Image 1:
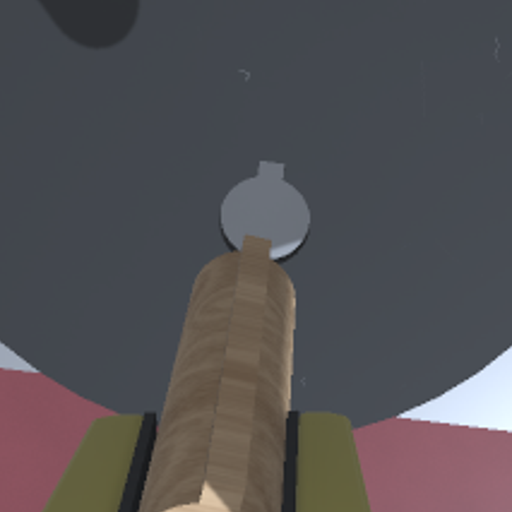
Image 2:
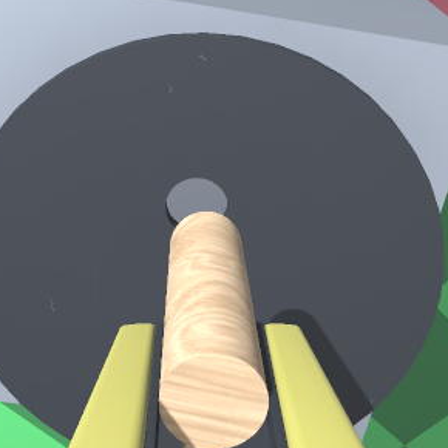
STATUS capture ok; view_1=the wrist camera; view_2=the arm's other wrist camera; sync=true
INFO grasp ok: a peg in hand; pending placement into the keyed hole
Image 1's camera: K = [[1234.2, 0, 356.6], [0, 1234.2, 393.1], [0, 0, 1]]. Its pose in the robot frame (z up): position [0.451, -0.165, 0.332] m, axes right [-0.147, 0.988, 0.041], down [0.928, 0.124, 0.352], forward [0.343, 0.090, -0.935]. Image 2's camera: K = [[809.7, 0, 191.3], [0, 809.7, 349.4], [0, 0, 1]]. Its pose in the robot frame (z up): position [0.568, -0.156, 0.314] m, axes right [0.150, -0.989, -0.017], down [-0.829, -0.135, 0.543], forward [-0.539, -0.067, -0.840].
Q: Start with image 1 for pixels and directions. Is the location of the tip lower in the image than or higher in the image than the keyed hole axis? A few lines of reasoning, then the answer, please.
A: Tip at (243, 299), keyed hole at (264, 221)
Gap along the axis ≈ 29.0 mm
Pushed straight in, it lands at (251, 248)
Its miss has a component of 26.1 px toward the bottom of the picture
Scale that way ≈ 6.21 px/mm
Offset = 26.1 / 6.21 = 4.2 mm
=> lower
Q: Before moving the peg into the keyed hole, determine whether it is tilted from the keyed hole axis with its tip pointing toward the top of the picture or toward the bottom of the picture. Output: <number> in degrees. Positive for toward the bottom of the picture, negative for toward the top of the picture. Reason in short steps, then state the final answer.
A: Tip at (243, 299)
50 mm back along its center line: (215, 496)
If it were straight, that would be at (220, 441)
The difference has a component of 55.5 px toward the bottom of the picture
At about 9.18 px/mm, that's 55.5 / 9.18 = 6.0 mm
Its rear end leans asin(6.0 / 50) = 7° that way, so its tip points toward the top of the picture
=> -7
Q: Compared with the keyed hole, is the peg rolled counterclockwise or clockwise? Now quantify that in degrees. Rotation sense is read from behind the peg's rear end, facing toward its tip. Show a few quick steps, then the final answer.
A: Across its tip, its midline runs from (193, 288) to (293, 310)
Matched to the keyed hole, that would run from (192, 292) to (294, 306)
So it's rolled about 6° clockwise
=> 6° clockwise
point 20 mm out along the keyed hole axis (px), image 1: (260, 253)
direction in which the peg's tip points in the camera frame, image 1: [-0.02, -0.46, 0.89]
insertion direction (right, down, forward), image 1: [-0.04, -0.35, 0.93]
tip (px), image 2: (206, 246)
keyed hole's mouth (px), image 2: (196, 207)
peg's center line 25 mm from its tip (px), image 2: (208, 293)
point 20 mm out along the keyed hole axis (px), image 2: (195, 245)
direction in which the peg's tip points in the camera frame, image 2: [0.00, -0.44, 0.90]
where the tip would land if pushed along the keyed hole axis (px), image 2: (206, 190)
